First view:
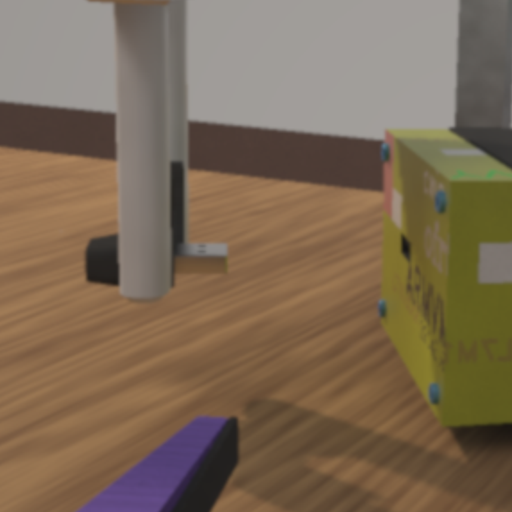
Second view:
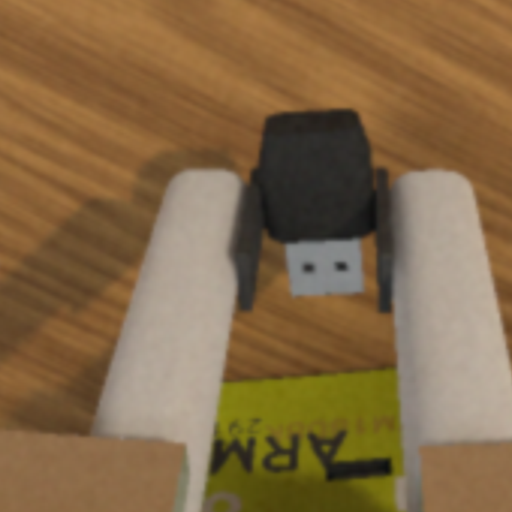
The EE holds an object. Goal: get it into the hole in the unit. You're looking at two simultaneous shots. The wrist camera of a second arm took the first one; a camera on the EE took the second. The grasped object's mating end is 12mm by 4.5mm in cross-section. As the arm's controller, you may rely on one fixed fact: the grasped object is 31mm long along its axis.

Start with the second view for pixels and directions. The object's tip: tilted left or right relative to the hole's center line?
left

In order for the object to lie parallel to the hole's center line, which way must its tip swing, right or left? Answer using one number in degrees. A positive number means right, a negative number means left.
3

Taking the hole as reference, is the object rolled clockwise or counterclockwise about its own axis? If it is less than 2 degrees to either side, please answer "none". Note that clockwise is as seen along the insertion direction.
none

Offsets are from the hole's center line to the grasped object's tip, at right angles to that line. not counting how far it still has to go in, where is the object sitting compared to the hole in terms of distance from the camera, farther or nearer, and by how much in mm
farther, 1.6 mm

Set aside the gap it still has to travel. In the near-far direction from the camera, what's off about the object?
It's too far from the camera.
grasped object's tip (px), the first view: x=227, y=258
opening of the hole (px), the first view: x=405, y=247
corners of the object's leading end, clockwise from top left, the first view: x=227, y=242, x=227, y=261, x=227, y=273, x=226, y=254
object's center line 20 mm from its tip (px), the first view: x=138, y=259
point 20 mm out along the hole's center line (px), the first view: x=323, y=249
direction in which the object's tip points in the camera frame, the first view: [0.97, -0.01, 0.23]
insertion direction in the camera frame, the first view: [0.96, -0.02, 0.28]
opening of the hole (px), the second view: x=359, y=469
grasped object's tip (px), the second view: x=328, y=287
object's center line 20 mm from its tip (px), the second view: x=317, y=183
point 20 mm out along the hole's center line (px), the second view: x=345, y=393
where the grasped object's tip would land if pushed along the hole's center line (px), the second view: x=358, y=463
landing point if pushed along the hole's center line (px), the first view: x=405, y=254
